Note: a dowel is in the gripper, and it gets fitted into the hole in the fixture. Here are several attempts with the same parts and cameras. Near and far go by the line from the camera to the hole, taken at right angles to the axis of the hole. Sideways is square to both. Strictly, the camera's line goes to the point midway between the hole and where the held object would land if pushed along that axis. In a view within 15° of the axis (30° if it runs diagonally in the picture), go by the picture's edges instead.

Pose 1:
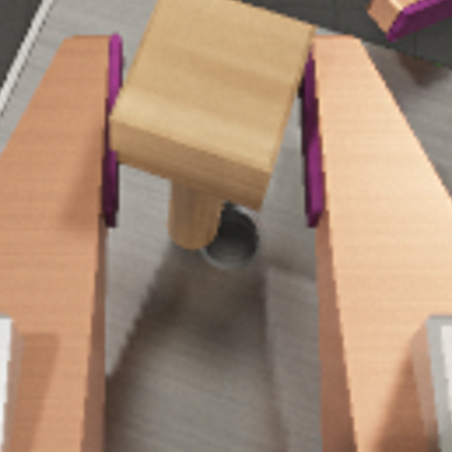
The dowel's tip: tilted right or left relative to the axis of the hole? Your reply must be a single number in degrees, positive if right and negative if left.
-3
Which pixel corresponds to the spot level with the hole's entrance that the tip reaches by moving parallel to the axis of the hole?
[192, 233]

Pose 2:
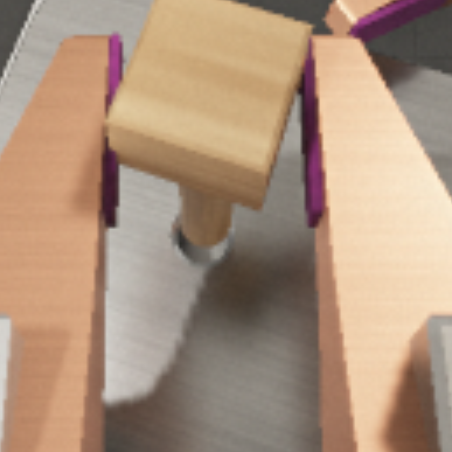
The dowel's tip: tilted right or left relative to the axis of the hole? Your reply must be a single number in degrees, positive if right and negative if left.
-4
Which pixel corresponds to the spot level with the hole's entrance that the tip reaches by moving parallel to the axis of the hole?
[210, 241]

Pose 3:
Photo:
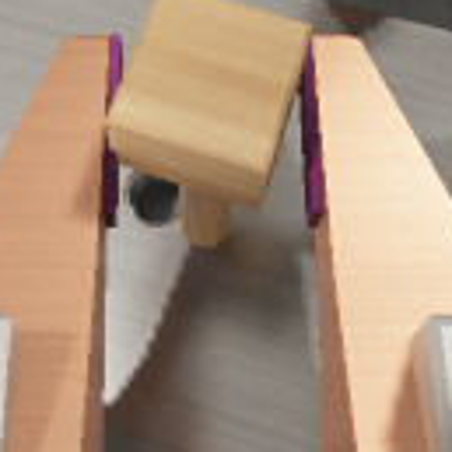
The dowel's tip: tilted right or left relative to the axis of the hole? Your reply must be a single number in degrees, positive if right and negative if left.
-7
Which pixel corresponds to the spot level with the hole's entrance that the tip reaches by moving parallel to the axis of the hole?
[205, 223]

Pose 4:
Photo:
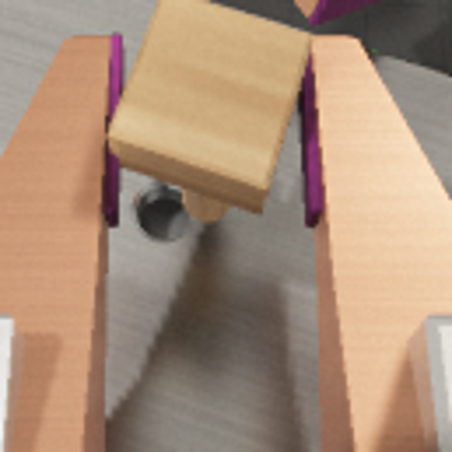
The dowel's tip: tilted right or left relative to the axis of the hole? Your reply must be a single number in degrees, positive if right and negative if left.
0
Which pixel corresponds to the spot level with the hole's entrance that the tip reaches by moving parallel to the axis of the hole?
[206, 218]

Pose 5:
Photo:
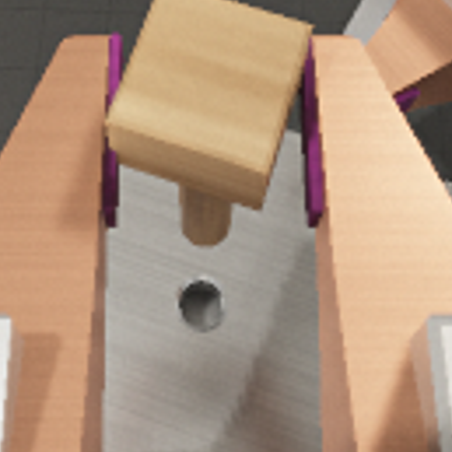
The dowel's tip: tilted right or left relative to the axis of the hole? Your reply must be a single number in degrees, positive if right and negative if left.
0
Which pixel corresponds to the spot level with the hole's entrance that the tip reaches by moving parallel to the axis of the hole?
[201, 304]

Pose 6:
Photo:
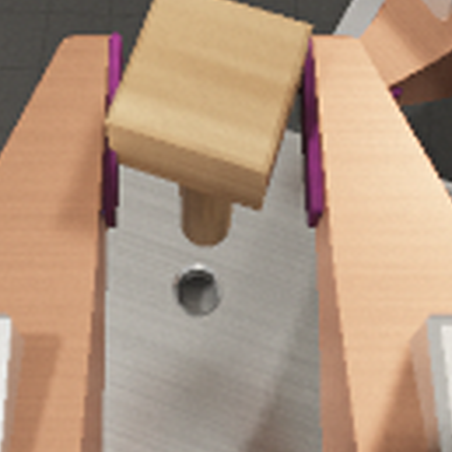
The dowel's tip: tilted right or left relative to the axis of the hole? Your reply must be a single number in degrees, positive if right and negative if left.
0
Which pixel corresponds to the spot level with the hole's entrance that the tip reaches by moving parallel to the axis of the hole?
[201, 318]

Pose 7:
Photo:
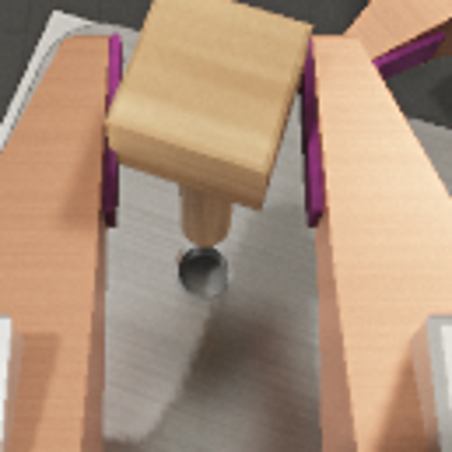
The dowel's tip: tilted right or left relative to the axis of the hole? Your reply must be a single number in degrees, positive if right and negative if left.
0
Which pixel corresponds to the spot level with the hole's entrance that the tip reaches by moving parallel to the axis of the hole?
[203, 269]

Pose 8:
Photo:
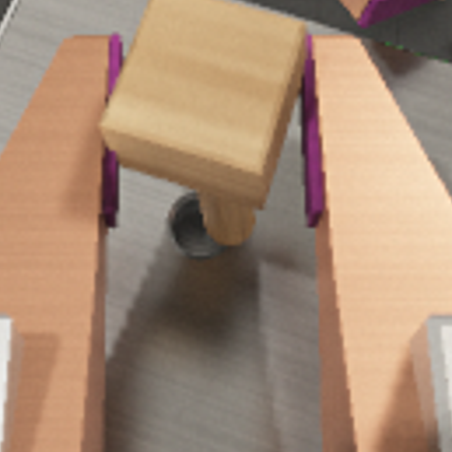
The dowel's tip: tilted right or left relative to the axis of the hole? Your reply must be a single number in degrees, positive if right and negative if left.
5
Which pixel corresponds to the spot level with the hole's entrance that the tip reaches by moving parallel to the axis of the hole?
[229, 223]
